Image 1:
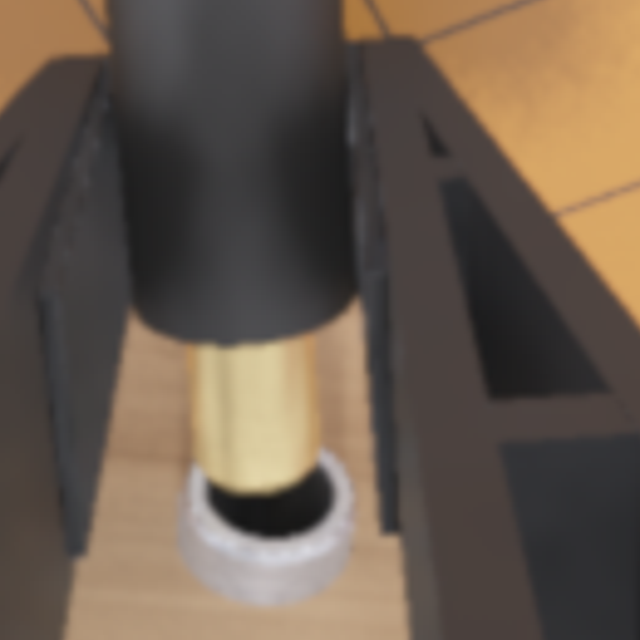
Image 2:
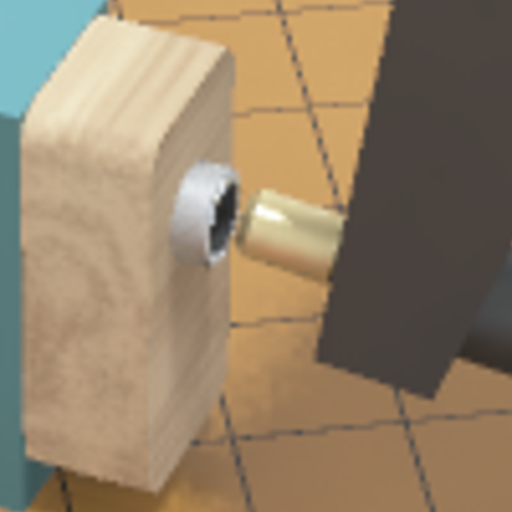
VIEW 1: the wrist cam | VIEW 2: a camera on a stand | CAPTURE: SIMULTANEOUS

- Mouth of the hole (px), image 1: (270, 490)
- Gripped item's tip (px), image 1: (259, 468)
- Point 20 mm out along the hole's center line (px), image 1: (298, 277)
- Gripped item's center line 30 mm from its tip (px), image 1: (230, 79)
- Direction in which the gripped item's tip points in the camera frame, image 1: [0.04, 0.95, 0.31]
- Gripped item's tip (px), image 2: (241, 219)
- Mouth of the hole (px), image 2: (223, 219)
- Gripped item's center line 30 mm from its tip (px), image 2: (467, 295)
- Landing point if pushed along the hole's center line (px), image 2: (226, 215)
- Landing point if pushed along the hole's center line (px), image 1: (257, 488)
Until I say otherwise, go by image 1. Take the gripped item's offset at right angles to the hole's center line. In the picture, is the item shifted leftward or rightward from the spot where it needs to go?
It's shifted leftward.
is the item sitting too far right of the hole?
no
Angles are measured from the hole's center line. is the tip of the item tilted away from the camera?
no
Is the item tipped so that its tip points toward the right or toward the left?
Its tip points toward the right.
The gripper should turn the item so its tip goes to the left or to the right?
So the tip goes to the left.
